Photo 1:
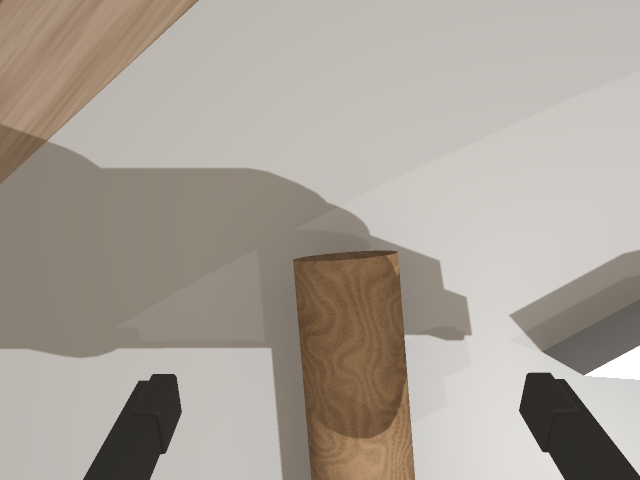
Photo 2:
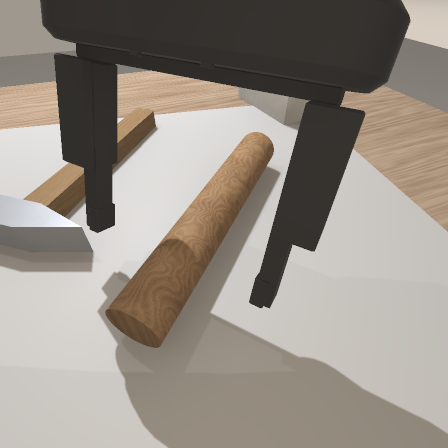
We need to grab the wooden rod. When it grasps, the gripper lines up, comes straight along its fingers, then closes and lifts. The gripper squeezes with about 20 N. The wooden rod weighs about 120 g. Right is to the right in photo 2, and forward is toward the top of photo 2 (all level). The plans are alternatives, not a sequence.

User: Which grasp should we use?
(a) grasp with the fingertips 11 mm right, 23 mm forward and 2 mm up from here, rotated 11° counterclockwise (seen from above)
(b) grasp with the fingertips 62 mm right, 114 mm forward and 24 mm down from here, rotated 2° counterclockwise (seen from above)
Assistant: (b)

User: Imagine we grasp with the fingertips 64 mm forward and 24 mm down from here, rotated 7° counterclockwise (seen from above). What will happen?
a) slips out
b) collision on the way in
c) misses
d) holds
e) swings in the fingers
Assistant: d

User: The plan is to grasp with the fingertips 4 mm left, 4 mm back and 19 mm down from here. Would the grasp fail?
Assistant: No

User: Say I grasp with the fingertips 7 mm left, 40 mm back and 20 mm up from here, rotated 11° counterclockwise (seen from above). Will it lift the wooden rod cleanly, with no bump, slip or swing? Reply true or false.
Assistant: false

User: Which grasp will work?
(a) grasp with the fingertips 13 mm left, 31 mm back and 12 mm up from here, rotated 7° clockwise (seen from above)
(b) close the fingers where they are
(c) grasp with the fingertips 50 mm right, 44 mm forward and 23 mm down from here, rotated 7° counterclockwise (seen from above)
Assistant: (c)

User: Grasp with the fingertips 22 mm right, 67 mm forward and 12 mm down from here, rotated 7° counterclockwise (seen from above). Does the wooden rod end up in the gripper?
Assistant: Yes

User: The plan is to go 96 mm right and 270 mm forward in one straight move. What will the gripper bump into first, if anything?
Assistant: Nothing

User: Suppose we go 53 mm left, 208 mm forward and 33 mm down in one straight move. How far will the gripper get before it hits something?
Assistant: About 63 mm

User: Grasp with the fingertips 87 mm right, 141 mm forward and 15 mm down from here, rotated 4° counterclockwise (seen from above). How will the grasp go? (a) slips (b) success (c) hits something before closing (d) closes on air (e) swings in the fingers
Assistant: b
